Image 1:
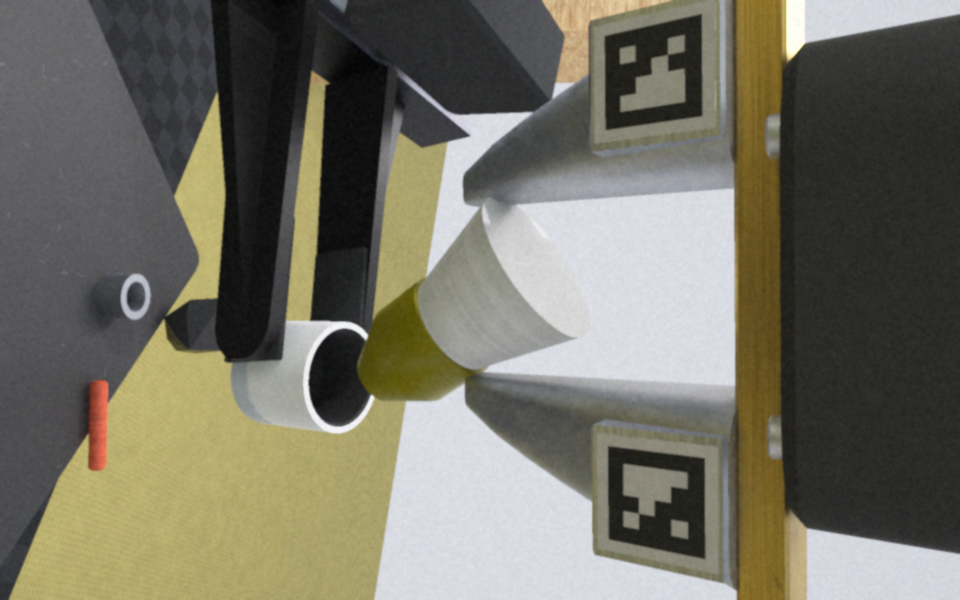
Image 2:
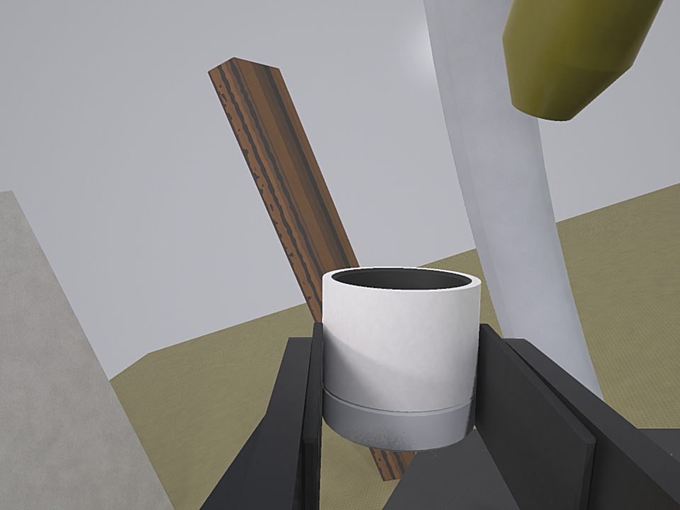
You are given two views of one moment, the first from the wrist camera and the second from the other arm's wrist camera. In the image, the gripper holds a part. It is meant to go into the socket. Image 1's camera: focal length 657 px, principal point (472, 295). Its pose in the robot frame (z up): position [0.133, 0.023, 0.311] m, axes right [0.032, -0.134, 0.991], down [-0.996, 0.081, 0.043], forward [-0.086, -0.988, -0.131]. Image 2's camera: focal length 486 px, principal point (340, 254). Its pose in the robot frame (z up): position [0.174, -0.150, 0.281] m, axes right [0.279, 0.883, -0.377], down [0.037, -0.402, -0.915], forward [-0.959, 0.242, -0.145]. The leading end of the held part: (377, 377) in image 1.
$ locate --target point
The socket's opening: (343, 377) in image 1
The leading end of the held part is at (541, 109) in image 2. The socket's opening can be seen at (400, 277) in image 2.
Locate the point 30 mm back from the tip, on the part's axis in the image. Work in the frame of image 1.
(500, 291)

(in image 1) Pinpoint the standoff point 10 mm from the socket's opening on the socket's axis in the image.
(377, 379)

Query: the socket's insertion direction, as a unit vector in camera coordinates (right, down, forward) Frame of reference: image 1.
[-0.86, 0.00, 0.50]

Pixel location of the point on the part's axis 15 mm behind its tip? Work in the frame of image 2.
(581, 7)

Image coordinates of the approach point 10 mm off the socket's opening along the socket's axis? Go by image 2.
(402, 216)

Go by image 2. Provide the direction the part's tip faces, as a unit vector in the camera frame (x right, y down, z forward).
[-0.13, 0.79, 0.60]

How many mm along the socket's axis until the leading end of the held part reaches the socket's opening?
28 mm

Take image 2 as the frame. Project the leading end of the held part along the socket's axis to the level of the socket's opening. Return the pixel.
(532, 277)

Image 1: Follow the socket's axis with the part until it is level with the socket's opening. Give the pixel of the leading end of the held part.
(271, 369)

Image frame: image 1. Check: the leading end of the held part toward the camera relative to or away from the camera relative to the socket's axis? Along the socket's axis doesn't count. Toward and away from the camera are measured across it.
toward

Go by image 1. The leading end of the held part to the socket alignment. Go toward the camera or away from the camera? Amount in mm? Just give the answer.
away, 22 mm

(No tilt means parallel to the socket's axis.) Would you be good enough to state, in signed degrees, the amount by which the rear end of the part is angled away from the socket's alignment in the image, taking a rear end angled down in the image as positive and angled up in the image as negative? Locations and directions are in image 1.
-31.0°

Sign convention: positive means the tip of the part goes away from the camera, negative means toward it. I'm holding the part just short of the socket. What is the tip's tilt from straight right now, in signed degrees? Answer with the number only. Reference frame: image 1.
5.5

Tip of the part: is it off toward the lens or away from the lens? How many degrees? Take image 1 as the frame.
Away from the lens, 5.5°
